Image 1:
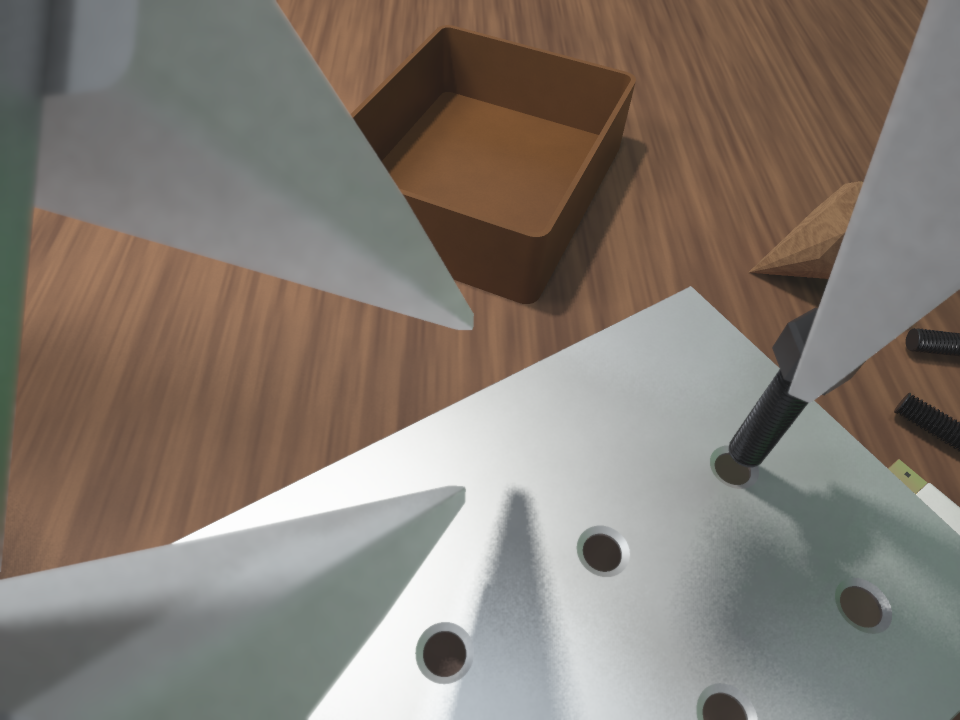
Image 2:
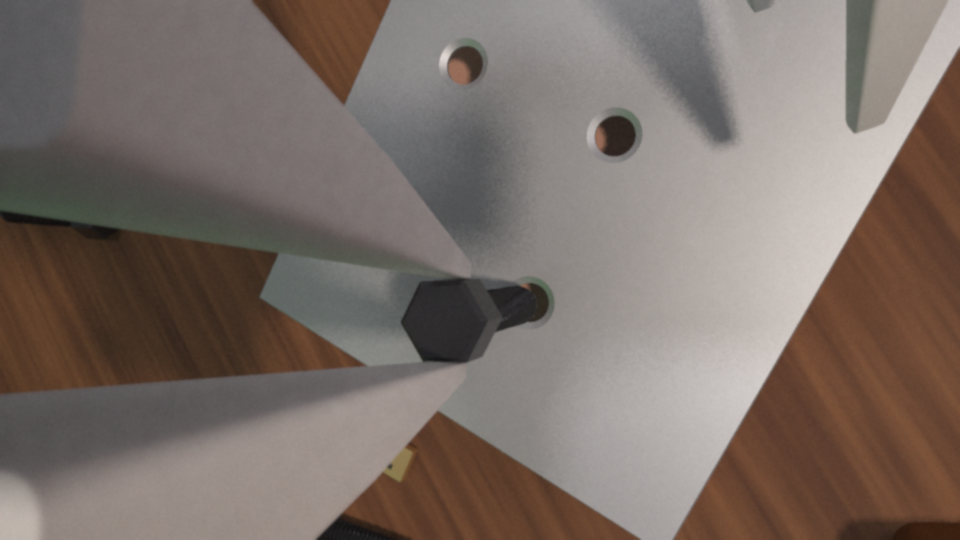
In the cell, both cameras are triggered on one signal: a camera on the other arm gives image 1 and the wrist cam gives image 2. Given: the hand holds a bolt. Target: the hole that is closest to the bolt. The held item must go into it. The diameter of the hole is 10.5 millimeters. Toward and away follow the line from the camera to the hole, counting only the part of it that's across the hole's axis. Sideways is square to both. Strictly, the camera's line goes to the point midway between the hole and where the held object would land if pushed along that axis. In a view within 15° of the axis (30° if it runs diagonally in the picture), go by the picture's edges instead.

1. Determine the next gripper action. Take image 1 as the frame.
It's lined up and straight, so slide it straight in.
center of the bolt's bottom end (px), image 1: (745,452)
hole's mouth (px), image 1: (734,466)
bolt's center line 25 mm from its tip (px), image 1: (781,403)
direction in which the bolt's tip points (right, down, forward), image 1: [-0.04, 0.60, 0.80]
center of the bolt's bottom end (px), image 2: (518,304)
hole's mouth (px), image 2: (528,302)
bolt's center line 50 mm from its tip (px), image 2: (445,321)
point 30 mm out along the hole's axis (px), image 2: (493,310)
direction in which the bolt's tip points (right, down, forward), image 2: [0.33, -0.02, 0.94]
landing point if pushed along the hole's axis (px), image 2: (527,302)
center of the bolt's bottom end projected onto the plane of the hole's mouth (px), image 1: (734,467)
